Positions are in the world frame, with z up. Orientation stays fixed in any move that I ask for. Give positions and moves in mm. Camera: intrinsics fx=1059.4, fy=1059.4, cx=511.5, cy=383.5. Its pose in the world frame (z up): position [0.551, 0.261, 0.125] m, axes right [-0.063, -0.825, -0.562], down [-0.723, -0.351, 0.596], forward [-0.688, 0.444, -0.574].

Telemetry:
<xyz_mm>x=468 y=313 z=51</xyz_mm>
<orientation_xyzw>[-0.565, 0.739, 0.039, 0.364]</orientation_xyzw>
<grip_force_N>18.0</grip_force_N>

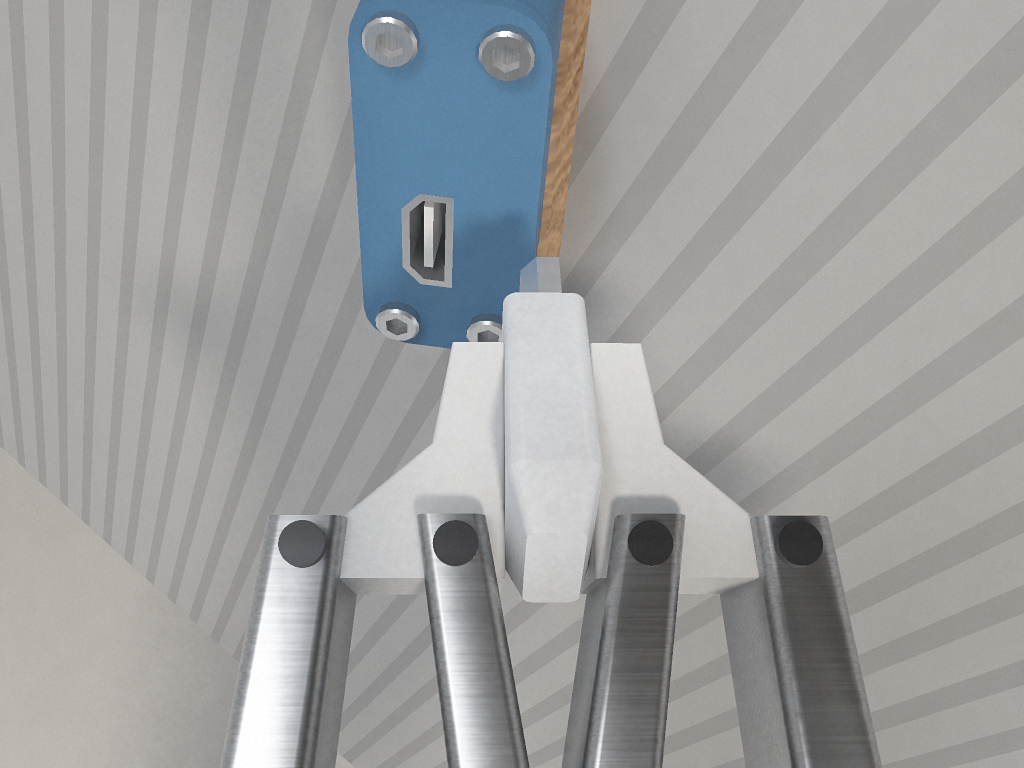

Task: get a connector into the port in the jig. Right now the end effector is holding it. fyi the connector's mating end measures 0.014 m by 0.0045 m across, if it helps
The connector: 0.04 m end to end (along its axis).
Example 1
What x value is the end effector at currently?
468 mm
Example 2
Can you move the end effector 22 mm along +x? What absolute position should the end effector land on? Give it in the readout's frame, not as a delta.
x=490 y=313 z=51
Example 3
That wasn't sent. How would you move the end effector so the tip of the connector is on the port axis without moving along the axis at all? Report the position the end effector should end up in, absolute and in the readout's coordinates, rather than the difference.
x=461 y=329 z=59
